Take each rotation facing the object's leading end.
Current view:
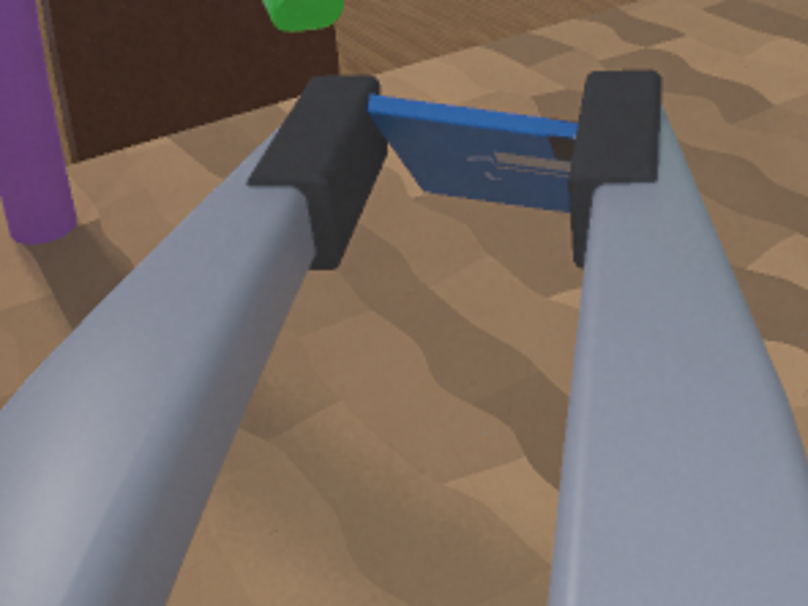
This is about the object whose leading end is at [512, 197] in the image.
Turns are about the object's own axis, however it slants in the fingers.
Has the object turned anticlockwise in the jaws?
Yes
